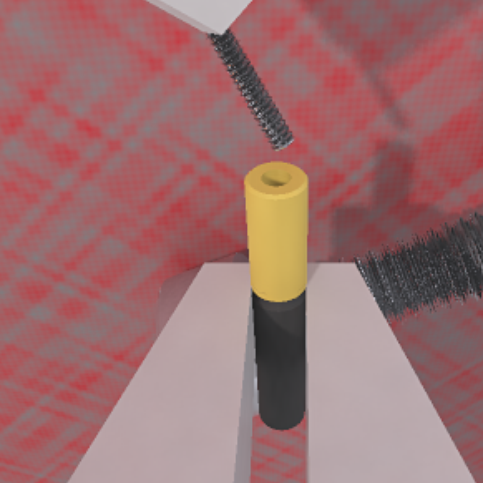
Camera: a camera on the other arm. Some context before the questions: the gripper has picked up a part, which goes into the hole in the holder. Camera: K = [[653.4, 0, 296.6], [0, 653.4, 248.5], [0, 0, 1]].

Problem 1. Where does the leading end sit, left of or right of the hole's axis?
right
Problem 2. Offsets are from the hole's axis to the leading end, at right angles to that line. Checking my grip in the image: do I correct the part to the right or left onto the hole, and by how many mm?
Left, 1 mm
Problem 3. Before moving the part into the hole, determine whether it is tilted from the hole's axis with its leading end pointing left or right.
right
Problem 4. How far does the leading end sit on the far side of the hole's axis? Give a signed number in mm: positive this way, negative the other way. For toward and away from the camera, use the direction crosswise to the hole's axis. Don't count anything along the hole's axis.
0
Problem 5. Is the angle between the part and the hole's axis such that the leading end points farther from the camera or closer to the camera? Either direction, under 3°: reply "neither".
closer
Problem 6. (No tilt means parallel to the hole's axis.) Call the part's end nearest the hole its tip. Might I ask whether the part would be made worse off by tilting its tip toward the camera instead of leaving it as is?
Yes
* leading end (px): (284,144)
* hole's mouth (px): (276,177)
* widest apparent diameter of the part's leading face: 25 px
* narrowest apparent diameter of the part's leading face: 7 px
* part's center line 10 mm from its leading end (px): (238,66)
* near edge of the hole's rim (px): (276,186)
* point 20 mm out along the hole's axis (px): (271,10)
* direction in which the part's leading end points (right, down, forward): [0.48, 0.77, 0.42]
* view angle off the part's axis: 74°
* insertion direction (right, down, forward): [0.00, 0.76, 0.66]
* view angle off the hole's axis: 55°
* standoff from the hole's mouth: 5 mm
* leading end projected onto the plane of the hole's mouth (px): (284,178)
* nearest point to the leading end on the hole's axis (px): (275,143)
